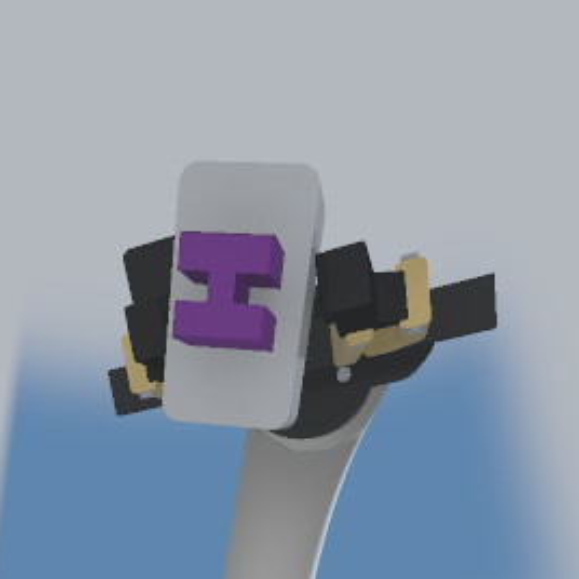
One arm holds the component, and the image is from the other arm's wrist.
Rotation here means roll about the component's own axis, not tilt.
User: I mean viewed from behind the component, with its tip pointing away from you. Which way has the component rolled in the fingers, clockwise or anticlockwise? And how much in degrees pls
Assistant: anticlockwise, 16°

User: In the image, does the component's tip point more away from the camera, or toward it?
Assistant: toward

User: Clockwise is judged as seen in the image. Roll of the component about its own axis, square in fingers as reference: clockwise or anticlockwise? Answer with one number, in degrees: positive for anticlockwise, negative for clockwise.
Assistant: -16
